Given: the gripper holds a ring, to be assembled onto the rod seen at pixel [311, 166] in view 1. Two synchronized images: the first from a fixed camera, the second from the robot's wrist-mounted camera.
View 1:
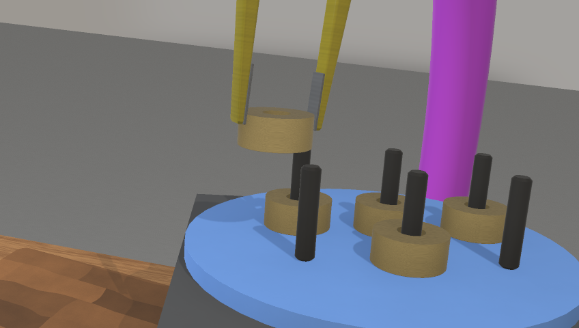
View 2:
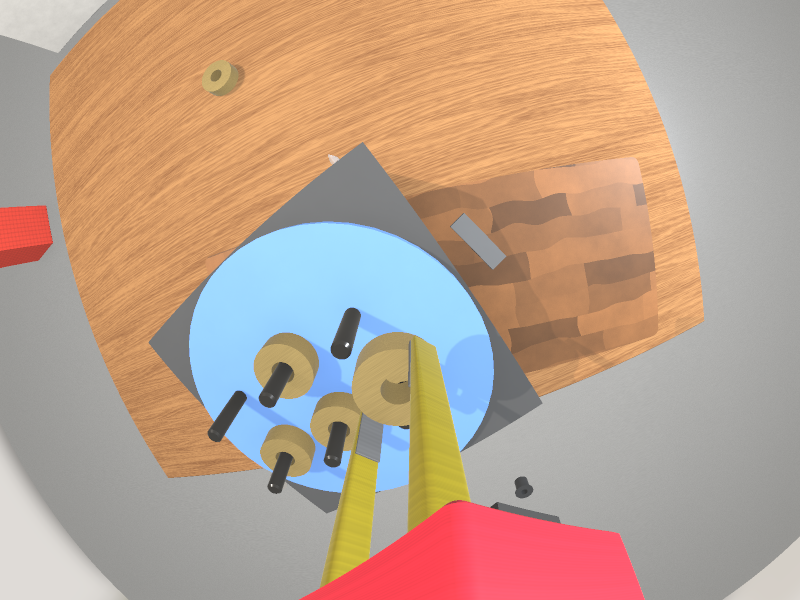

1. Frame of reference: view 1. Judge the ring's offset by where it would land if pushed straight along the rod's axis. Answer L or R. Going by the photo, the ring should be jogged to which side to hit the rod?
R

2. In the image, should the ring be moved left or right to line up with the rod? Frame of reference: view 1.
Right

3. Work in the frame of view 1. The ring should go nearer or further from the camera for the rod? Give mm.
Nearer, 25.0 mm.

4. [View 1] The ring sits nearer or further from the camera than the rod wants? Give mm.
Further, 25.0 mm.

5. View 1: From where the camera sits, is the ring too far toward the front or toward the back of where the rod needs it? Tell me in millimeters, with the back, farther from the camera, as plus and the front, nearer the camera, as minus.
+25.0 mm
